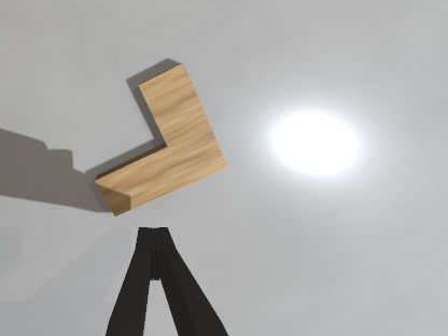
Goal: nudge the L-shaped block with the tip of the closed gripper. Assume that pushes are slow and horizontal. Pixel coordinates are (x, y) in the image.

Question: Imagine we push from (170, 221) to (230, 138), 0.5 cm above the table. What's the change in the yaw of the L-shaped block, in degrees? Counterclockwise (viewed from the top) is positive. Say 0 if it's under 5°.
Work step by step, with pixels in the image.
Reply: In the image, it goes mostly up.
The center of mass is at (164, 149).
The push's line passes right of the center of mass.
Pushing up, right of the center of mass, turns it counterclockwise.
Answer: 21
